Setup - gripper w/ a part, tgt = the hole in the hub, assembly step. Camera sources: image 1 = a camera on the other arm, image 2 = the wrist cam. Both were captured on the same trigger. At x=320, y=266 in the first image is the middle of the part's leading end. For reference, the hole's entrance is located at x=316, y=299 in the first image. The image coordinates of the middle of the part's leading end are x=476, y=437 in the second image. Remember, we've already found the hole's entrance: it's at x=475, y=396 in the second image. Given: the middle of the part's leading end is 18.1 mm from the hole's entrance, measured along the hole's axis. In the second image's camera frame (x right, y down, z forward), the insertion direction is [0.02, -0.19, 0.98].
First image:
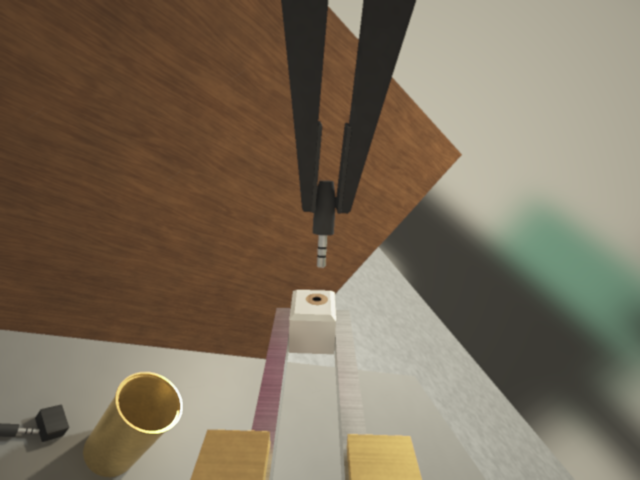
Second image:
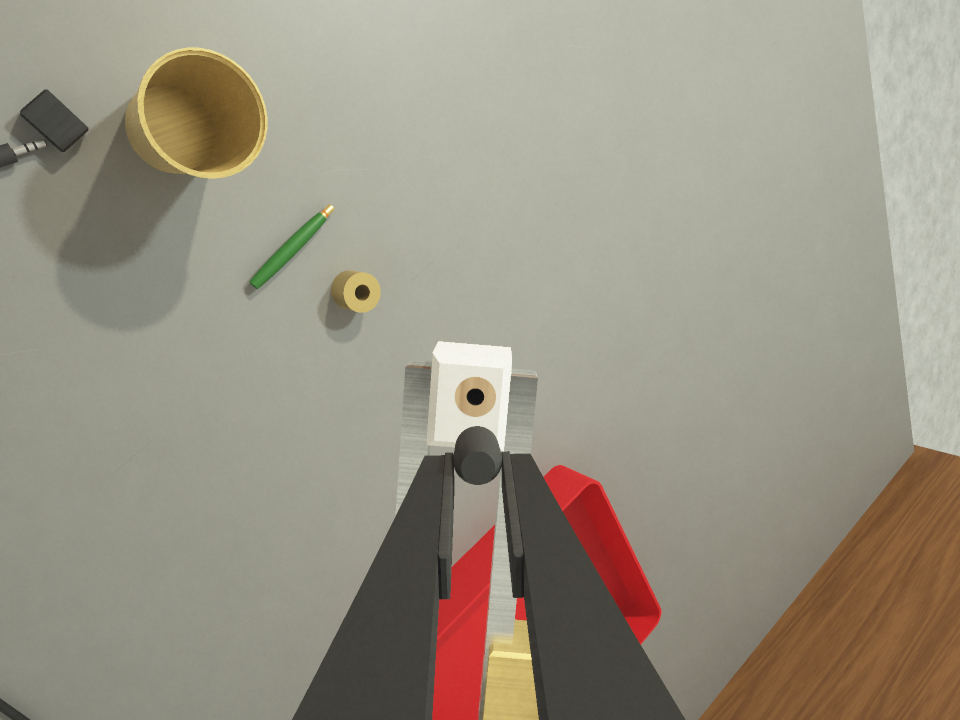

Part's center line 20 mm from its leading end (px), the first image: x=324, y=218
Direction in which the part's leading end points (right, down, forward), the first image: [-0.06, 0.97, 0.24]
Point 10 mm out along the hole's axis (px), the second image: x=474, y=407
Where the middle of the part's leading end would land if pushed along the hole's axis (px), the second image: x=478, y=414
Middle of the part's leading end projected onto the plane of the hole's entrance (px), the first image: x=319, y=304
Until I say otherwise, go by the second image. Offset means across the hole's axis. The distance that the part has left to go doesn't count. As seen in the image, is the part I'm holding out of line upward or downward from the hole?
downward
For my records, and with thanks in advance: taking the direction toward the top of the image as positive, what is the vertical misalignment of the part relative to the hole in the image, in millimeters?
-4.4 mm
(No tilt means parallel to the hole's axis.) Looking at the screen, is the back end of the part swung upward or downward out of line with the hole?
upward
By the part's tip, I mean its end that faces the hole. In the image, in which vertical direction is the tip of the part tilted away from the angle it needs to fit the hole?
Down
